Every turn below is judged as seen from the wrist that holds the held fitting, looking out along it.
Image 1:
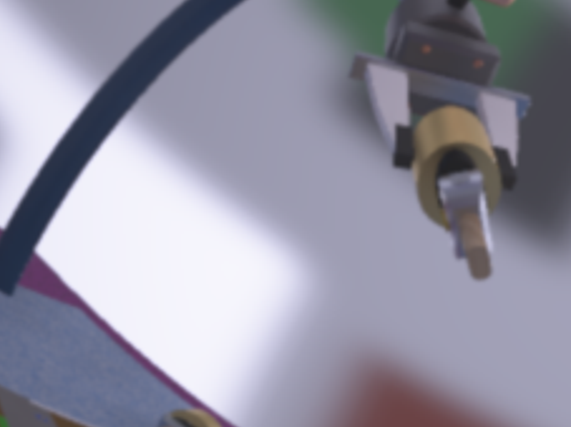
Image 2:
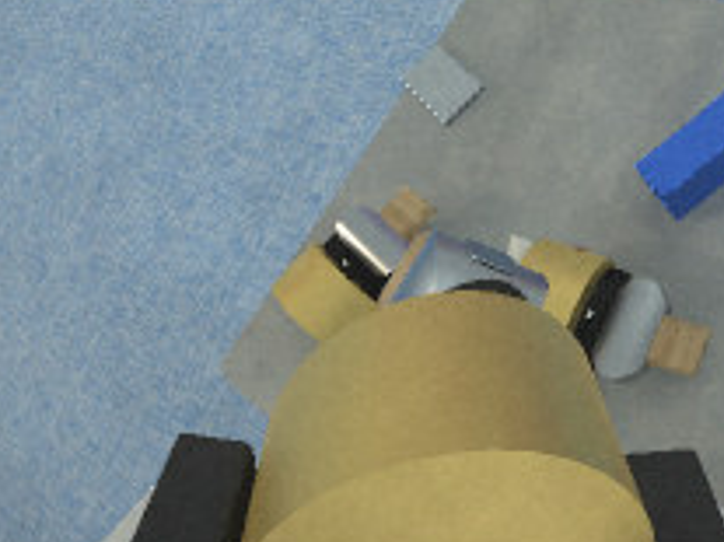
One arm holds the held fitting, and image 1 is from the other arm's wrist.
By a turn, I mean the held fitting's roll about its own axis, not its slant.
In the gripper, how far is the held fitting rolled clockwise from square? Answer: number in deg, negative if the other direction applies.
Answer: 26

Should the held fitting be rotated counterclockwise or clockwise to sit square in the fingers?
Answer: Counterclockwise
